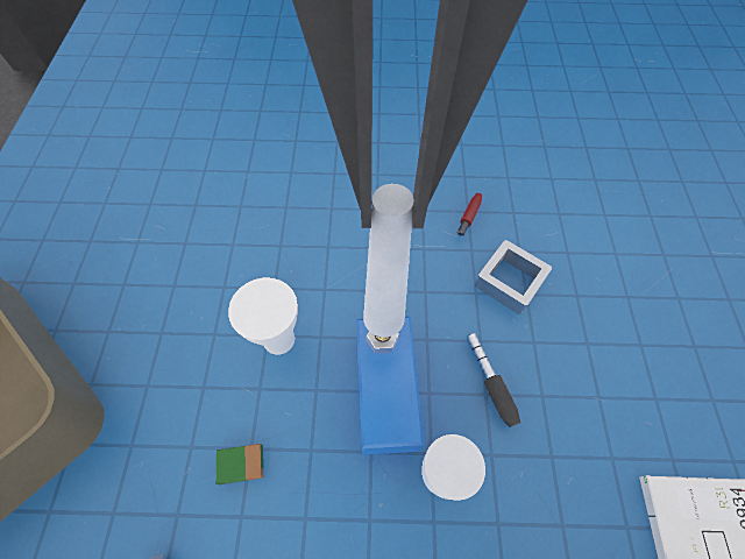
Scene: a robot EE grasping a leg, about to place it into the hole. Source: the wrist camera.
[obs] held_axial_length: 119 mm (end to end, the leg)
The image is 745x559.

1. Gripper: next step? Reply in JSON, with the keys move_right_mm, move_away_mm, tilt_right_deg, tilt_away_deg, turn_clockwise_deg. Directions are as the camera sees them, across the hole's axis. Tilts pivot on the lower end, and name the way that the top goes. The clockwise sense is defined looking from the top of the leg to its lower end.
{"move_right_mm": 0.0, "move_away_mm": 0.0, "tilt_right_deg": 0, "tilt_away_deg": 0, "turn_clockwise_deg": 0}

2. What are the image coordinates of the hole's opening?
(382, 334)

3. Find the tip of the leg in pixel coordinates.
(382, 334)

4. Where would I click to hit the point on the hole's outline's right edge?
(390, 334)

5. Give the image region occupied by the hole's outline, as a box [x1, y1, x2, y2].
[374, 326, 390, 341]

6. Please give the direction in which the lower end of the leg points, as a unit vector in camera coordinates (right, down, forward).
[-0.01, 0.47, 0.88]

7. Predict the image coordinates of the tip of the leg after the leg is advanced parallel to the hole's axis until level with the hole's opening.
(382, 334)
